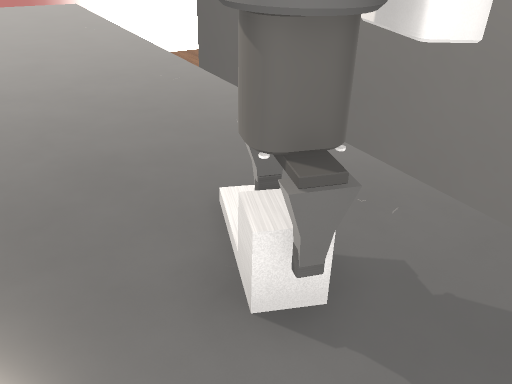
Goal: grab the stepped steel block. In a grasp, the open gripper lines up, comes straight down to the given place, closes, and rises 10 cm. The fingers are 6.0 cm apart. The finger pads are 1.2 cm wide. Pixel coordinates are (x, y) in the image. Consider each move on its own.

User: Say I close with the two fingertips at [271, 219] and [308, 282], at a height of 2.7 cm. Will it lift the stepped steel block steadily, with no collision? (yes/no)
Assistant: yes

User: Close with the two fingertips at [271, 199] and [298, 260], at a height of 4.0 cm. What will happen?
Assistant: It's held firmly, and lifts cleanly.

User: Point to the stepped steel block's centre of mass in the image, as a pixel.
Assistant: [274, 238]

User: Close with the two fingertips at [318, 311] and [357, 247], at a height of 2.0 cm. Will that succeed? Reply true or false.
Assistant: false

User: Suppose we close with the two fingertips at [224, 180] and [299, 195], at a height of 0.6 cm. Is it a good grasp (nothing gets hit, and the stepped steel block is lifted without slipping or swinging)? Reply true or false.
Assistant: false

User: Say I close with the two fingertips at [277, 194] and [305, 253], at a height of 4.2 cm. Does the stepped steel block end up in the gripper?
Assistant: Yes

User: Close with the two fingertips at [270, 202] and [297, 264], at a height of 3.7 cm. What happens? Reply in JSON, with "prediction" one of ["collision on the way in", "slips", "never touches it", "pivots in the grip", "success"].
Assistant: {"prediction": "success"}

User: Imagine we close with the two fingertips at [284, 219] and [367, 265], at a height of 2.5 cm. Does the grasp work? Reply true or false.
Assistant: false

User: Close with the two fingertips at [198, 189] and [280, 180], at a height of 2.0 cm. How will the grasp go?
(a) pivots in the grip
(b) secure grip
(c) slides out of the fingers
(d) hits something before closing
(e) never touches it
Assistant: e

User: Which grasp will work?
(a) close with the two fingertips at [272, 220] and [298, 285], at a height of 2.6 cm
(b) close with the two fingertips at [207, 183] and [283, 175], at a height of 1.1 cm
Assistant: (a)

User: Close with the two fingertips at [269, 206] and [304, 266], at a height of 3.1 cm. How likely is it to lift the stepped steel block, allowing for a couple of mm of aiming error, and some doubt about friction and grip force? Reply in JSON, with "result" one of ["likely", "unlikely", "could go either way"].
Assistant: {"result": "likely"}
